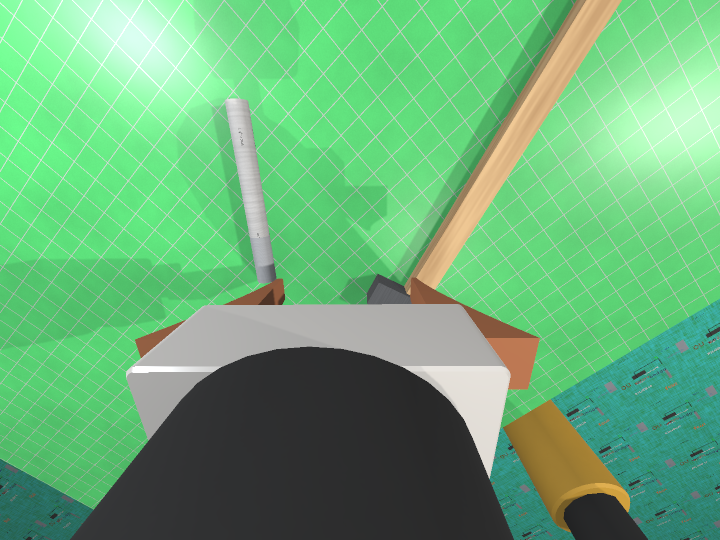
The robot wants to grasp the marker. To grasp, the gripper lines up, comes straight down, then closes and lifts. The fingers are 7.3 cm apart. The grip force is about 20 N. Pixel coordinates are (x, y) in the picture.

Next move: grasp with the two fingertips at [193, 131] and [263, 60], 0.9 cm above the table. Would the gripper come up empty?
Yes.
